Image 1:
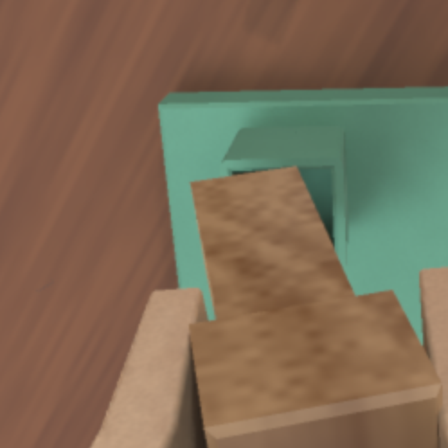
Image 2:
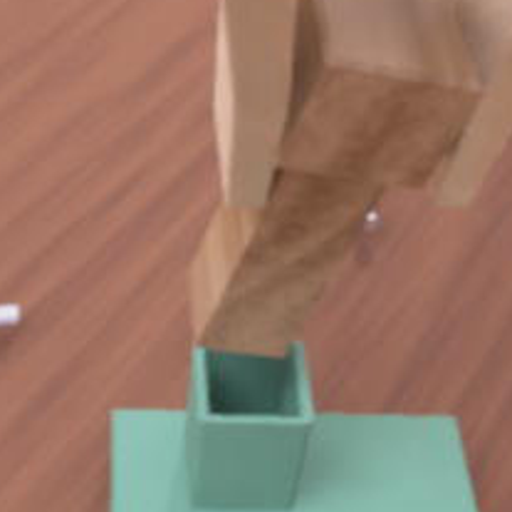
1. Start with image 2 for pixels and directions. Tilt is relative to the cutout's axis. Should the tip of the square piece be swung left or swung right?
It should be swung right.

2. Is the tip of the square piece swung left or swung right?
It's swung left.

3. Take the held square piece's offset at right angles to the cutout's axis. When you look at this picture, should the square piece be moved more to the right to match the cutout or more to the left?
right

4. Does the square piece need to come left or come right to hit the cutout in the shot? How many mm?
Right, 5.3 mm

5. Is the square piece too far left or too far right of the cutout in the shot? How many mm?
Left, 5.3 mm

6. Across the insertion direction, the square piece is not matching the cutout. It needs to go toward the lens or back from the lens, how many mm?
Toward the lens, 2.9 mm.

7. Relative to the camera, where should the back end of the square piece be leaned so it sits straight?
Away from the camera

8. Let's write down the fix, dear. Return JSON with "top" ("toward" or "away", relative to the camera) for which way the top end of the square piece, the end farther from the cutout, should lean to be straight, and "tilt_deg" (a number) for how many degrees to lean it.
{"top": "away", "tilt_deg": 5}

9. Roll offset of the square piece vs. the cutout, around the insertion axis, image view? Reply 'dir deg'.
ccw 3

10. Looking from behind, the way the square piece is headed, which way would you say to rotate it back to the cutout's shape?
Clockwise.

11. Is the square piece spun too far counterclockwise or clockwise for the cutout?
Counterclockwise
